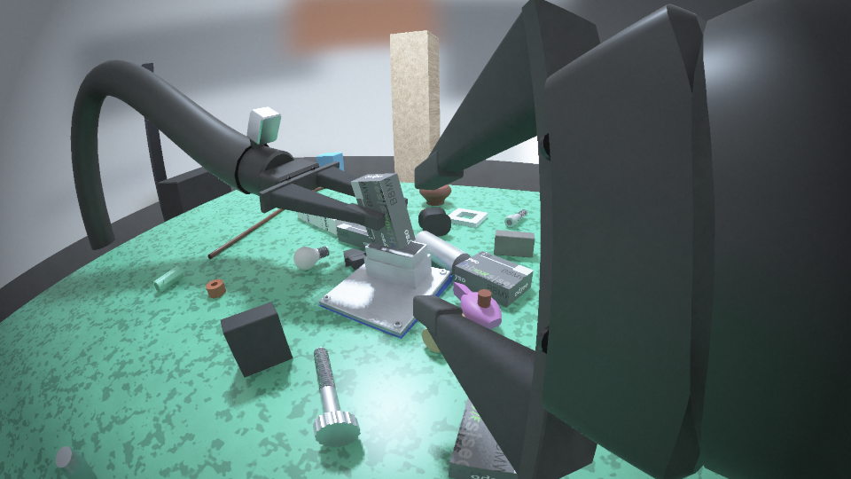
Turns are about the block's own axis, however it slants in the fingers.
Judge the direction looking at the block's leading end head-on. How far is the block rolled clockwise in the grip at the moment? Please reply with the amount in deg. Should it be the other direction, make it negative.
-18

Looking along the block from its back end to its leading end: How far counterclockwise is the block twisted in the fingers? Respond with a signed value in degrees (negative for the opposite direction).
-18
